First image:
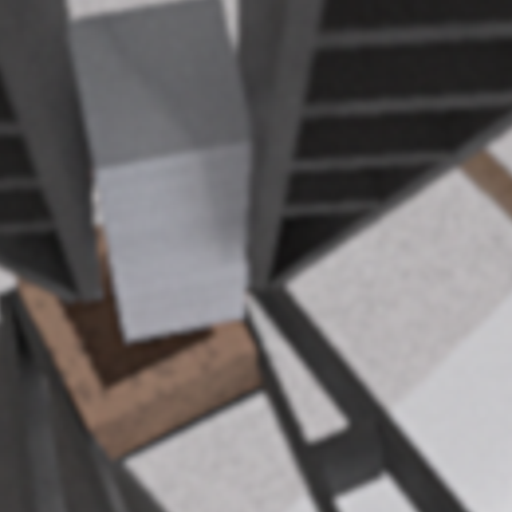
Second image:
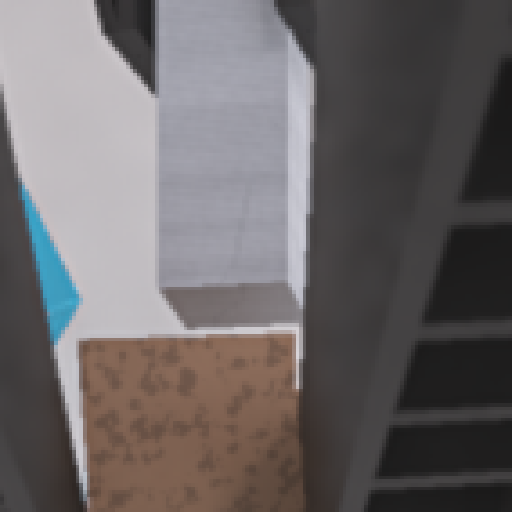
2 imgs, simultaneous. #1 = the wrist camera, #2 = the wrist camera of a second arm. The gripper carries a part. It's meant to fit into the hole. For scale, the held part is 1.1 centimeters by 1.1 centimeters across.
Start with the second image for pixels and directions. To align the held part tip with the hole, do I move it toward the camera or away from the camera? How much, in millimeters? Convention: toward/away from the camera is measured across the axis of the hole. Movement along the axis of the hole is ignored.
0.4 mm toward

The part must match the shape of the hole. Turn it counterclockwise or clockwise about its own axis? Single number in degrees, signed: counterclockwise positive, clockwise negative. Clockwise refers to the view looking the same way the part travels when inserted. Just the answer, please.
15

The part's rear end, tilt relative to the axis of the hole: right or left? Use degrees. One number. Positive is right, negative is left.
4

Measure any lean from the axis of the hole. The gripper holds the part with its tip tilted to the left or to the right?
The tip is tilted to the left.

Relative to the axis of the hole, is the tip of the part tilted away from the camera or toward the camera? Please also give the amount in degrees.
0°

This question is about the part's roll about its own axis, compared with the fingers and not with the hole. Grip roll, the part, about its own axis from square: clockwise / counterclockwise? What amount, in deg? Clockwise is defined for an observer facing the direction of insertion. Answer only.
7° counterclockwise

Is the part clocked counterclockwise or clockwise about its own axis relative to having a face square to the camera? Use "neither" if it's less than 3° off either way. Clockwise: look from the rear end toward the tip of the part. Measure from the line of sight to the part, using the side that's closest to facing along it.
Clockwise
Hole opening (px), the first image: [132, 308]
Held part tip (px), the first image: [173, 272]
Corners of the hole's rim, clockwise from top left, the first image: [46, 280], [160, 224], [217, 335], [103, 392]
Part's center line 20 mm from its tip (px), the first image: [168, 205]
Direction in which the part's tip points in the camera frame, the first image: [-0.05, 0.13, 0.99]
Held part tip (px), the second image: [235, 306]
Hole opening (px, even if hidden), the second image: [182, 367]
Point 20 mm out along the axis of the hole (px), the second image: [166, 129]
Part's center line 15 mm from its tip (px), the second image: [235, 129]
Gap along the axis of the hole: 5.0 mm
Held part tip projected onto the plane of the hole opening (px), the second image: [239, 365]
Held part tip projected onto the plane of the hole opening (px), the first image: [177, 284]

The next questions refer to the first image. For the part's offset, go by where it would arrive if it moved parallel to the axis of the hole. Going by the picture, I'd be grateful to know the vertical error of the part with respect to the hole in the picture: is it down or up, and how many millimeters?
Up, 2.2 mm

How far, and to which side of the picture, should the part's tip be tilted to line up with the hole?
3° to the right

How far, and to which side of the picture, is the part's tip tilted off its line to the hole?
3° to the left
